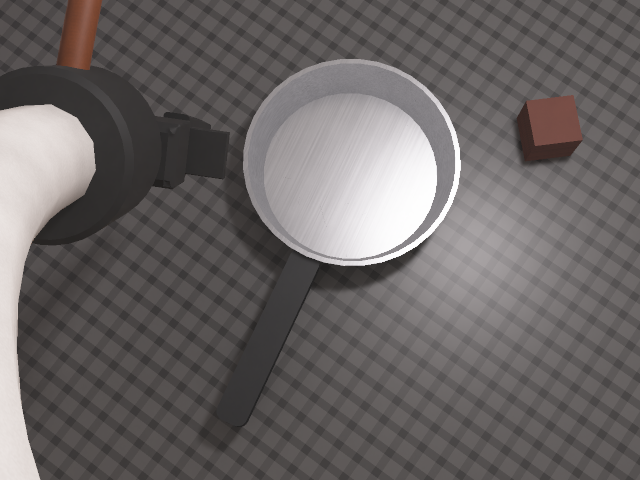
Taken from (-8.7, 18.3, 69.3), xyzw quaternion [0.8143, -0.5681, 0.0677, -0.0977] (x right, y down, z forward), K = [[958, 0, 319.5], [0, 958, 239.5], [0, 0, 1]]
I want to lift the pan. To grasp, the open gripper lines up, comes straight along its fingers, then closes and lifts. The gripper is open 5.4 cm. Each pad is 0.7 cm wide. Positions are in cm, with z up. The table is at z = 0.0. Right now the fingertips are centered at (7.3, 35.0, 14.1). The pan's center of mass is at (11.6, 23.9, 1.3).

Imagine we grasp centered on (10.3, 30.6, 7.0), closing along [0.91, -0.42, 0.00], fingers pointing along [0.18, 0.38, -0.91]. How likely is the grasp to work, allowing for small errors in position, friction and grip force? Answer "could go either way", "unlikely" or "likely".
unlikely
